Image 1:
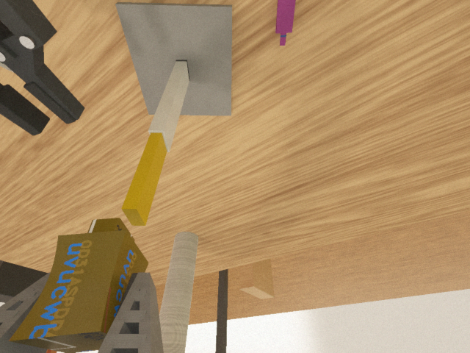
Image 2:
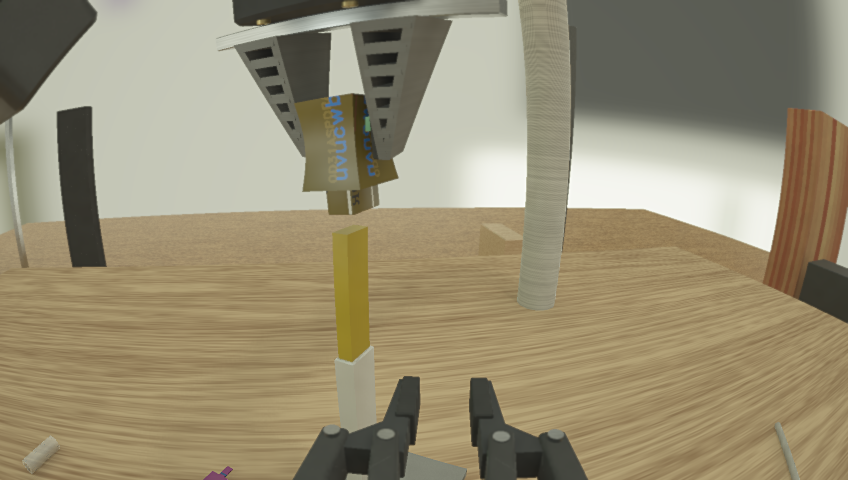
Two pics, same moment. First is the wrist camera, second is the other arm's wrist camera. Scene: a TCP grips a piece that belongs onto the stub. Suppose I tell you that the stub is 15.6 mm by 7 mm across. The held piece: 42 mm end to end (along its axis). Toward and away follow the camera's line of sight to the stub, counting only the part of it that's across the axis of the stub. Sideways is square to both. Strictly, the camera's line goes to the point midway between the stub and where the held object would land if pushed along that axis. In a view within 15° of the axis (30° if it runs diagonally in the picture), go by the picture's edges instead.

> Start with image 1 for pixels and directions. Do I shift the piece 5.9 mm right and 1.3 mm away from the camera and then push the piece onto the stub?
Not yet. Tilt the piece's tail end 4° left and 4° away from the camera, pivoting on its leading end. Then make that move, and slide it straight on.
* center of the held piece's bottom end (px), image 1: (115, 230)
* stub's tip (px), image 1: (134, 217)
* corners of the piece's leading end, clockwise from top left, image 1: (91, 219), (120, 217), (135, 240), (110, 242)
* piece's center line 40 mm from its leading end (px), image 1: (83, 338)
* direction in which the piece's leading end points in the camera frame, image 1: [-0.09, -0.73, 0.68]
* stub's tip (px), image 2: (350, 229)
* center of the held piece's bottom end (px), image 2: (355, 209)
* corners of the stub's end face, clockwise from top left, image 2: (332, 232), (353, 224), (367, 226), (347, 234)
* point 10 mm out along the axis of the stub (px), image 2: (350, 204)
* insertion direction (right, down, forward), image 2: [-0.03, 0.96, 0.26]
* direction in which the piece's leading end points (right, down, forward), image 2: [0.06, 0.97, 0.25]
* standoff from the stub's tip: 9.0 mm
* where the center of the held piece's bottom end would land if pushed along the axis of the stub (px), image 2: (355, 232)
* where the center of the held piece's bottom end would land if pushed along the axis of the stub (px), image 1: (121, 213)

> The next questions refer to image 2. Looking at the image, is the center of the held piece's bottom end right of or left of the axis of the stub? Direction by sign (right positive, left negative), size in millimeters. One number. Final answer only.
1.8
